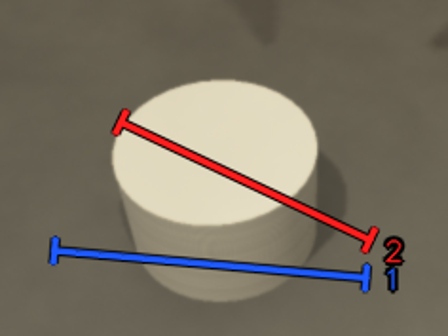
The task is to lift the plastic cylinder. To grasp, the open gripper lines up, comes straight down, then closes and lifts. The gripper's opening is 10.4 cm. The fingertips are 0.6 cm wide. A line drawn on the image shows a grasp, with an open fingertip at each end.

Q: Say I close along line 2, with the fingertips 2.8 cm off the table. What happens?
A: It's held firmly, and lifts cleanly.
